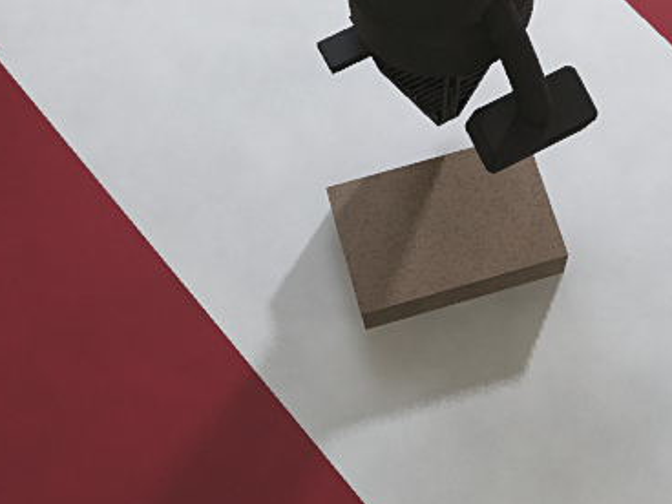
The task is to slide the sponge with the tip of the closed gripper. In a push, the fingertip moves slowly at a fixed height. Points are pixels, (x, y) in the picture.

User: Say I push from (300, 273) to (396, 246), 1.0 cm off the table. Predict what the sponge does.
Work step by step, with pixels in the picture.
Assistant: In the picture, it goes mostly right.
The center of mass is at (446, 230).
The push's line passes through the center of mass.
Pushing right, through the center of mass, slides it with almost no turn.
Answer: It slides along with almost no turn.
